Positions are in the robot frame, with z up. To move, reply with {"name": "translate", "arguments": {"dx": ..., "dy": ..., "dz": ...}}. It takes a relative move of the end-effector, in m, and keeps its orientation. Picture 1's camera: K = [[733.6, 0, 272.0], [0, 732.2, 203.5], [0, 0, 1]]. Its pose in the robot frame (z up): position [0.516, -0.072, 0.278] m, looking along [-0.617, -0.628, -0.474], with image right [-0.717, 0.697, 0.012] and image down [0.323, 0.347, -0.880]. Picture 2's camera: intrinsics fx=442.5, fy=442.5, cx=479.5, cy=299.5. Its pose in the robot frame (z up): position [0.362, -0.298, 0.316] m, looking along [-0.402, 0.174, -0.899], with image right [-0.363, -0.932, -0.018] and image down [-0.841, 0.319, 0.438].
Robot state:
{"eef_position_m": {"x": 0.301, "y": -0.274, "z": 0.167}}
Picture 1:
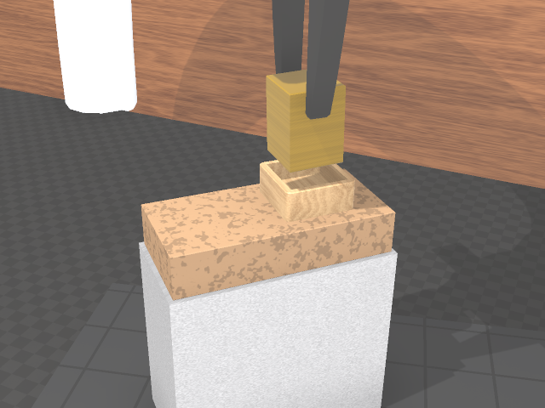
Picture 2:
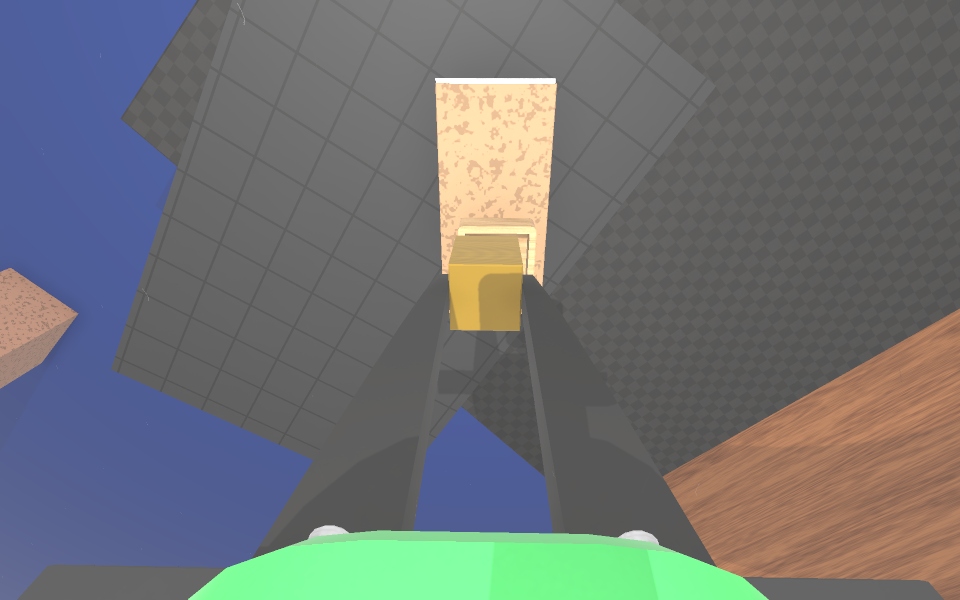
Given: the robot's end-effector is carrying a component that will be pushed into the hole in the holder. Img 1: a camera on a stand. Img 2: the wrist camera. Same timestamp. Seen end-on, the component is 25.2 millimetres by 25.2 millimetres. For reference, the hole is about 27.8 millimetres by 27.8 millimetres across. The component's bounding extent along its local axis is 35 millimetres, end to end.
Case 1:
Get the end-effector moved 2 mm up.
{"name": "translate", "arguments": {"dx": 0.000, "dy": 0.000, "dz": 0.002}}
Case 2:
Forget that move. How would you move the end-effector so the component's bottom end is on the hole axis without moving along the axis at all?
{"name": "translate", "arguments": {"dx": -0.005, "dy": -0.003, "dz": 0.000}}
